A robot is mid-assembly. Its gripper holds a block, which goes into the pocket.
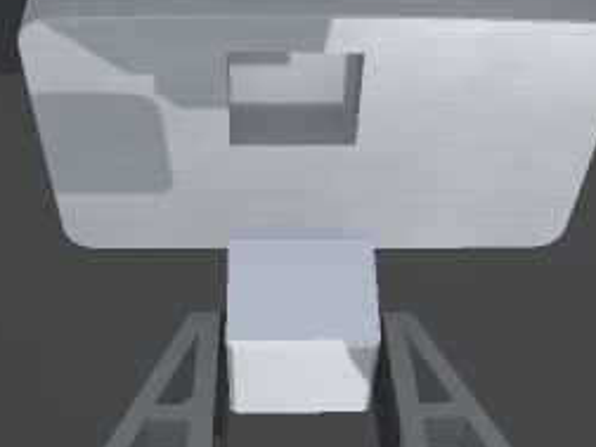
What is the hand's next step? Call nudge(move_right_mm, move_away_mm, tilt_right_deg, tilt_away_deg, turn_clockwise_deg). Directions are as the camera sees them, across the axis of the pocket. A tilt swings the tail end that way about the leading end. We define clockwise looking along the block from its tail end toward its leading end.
nudge(-0.1, 0.4, 0, 0, 0)
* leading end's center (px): (299, 274)
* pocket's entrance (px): (294, 101)
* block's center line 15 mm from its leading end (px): (300, 353)
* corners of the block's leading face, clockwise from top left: (234, 237), (366, 237), (356, 308), (238, 308)
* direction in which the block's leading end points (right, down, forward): [0.00, -0.76, 0.65]
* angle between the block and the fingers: 19.4°
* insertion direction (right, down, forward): [0.00, -0.76, 0.65]
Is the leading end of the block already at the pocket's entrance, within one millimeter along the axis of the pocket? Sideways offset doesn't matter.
no
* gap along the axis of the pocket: 40.5 mm
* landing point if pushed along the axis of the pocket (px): (294, 99)
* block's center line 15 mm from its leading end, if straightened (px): (300, 353)
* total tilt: 0.0°
